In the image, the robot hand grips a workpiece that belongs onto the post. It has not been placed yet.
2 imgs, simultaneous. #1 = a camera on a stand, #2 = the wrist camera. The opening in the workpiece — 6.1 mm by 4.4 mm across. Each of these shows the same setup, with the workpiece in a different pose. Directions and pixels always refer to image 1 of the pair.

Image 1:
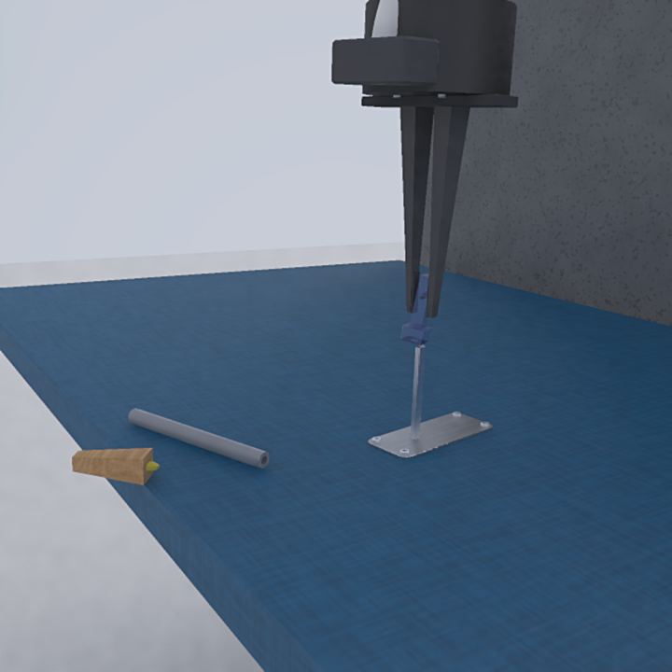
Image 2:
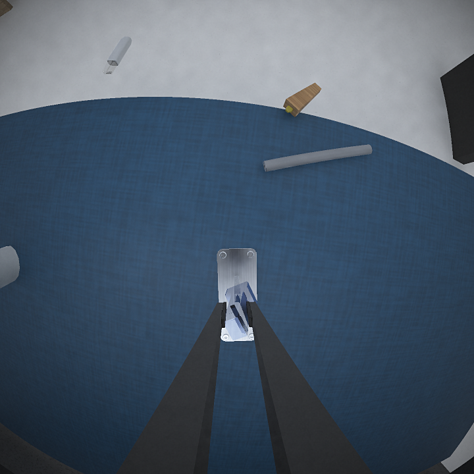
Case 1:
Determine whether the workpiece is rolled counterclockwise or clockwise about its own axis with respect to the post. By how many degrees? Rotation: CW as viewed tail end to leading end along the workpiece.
counterclockwise, 23°
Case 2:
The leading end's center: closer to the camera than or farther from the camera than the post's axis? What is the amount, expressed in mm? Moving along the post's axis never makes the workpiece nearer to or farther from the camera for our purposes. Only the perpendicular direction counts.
farther, 0.1 mm
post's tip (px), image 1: (420, 345)
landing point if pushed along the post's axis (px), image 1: (414, 344)

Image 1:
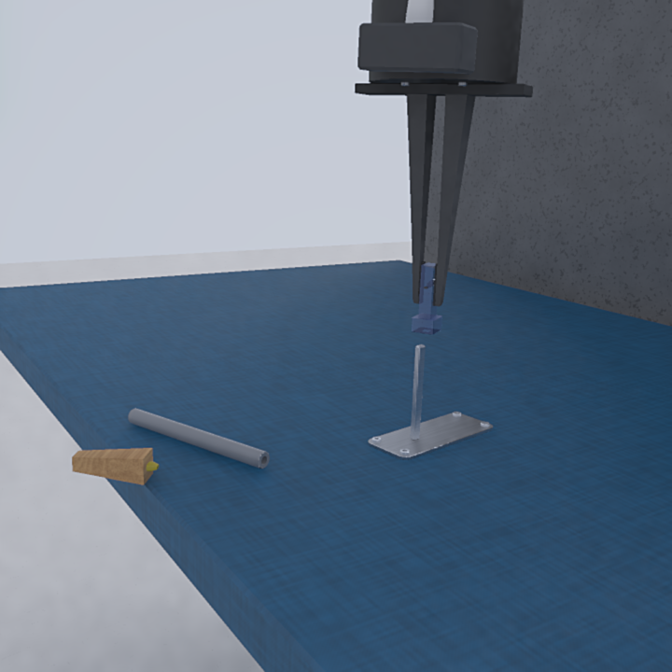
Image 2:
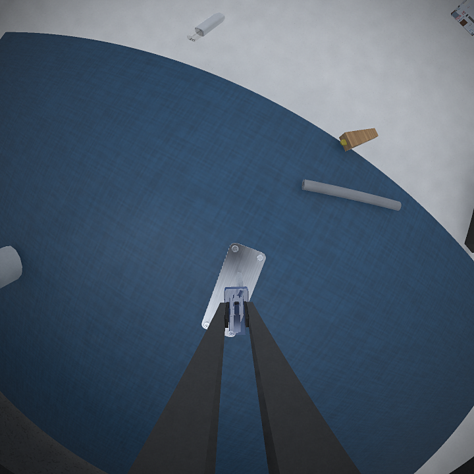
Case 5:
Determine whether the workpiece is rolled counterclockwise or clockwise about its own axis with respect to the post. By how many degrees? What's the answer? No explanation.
counterclockwise, 22°
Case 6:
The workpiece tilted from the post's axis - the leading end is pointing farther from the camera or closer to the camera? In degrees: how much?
0°
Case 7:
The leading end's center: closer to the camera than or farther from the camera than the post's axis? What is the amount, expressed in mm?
farther, 0.4 mm
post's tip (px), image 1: (420, 345)
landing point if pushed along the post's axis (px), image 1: (425, 345)

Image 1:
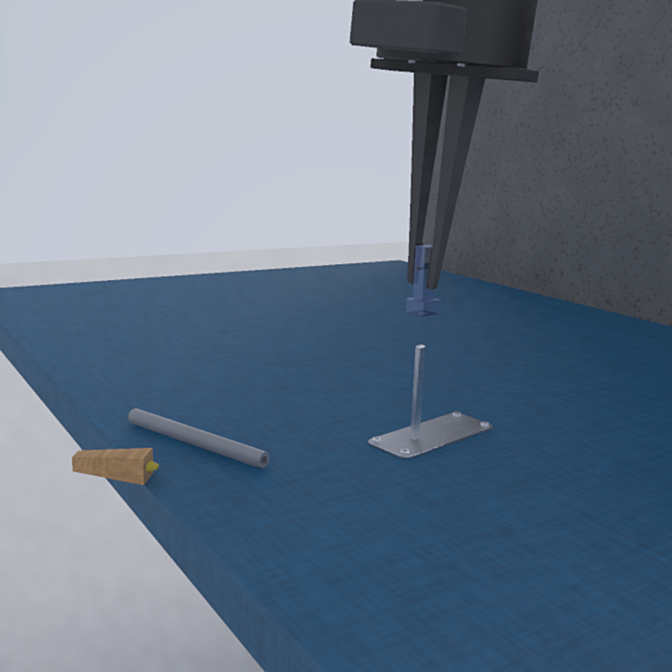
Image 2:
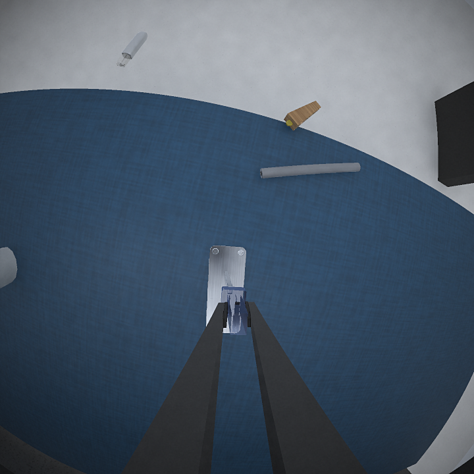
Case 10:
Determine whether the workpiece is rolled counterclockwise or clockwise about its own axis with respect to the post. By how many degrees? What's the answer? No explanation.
0°
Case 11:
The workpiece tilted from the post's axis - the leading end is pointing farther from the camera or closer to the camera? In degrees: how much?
0°
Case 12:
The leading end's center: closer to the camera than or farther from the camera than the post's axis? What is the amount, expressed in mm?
farther, 0.1 mm
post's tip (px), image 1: (420, 345)
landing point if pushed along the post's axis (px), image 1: (420, 345)

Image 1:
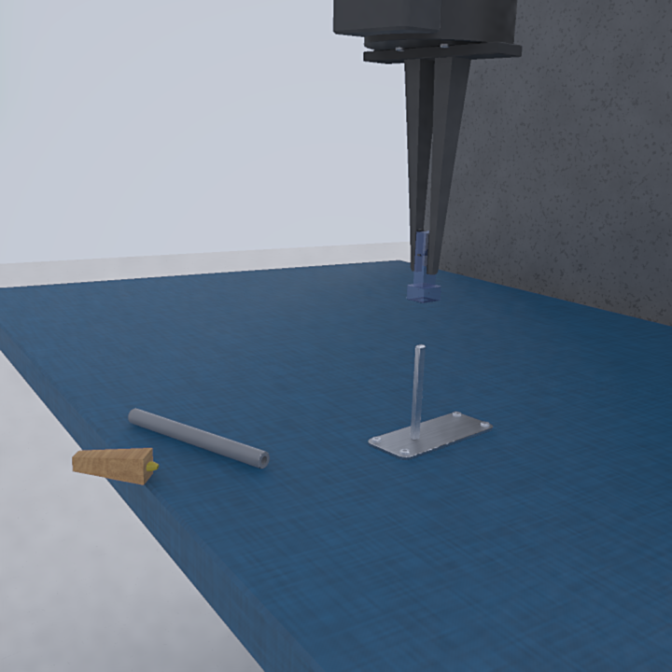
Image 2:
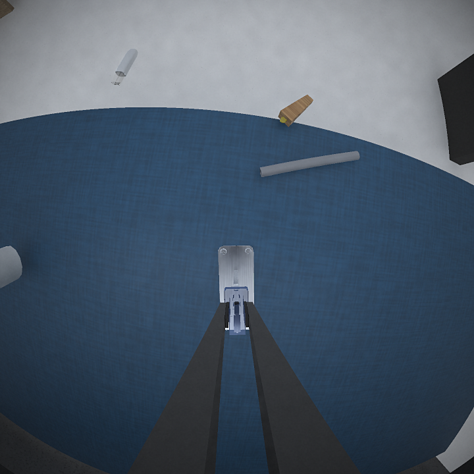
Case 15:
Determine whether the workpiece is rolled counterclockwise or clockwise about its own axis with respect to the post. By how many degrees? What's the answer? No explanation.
0°
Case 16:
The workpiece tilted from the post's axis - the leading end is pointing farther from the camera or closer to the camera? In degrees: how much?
0°
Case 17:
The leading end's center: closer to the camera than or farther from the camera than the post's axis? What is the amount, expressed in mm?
0.0 mm
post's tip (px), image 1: (420, 345)
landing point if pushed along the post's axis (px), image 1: (420, 345)

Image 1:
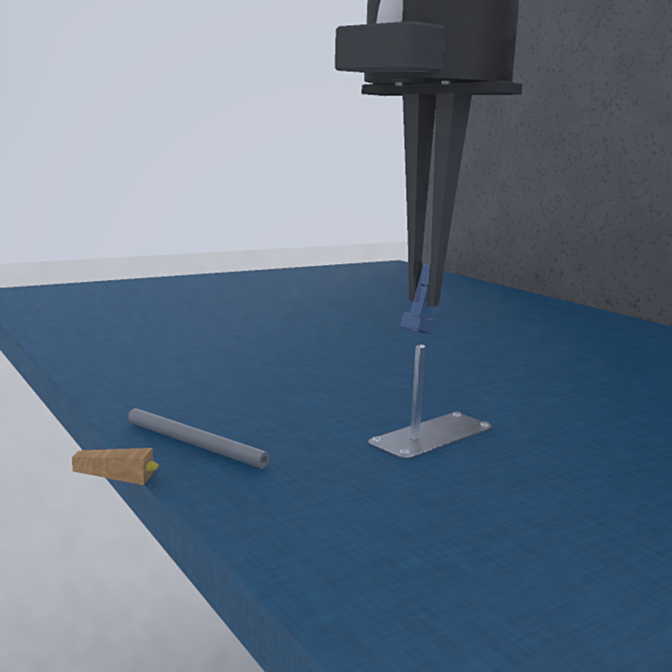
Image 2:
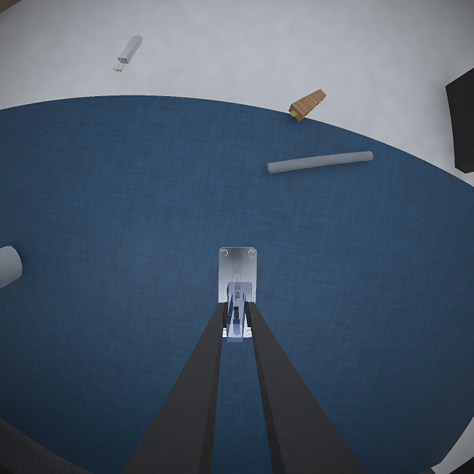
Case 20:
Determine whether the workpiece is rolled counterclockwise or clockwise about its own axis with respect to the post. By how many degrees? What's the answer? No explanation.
counterclockwise, 2°
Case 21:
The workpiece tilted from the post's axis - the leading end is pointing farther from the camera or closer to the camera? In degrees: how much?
closer, 6°
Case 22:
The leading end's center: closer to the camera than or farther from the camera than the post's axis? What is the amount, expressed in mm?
closer, 1.7 mm
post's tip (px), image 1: (420, 345)
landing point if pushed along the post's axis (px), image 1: (415, 345)

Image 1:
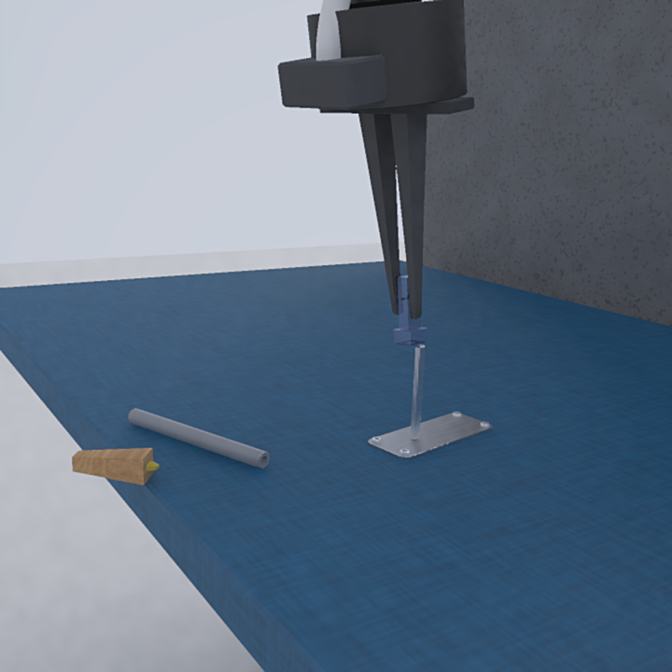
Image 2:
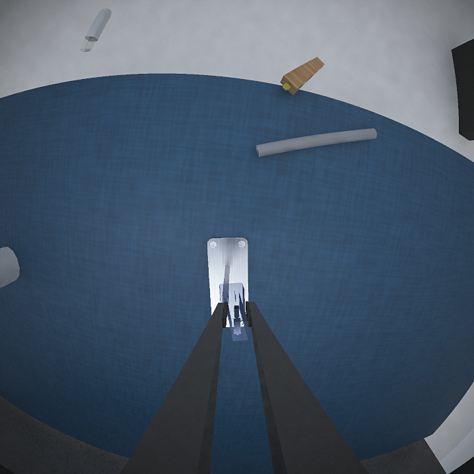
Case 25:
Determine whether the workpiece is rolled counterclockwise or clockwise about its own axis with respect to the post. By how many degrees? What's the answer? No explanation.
0°
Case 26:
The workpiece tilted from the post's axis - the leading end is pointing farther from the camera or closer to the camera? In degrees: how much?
closer, 4°
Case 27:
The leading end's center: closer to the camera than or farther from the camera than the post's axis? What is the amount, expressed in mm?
closer, 1.0 mm
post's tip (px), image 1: (420, 345)
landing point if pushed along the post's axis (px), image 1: (410, 345)
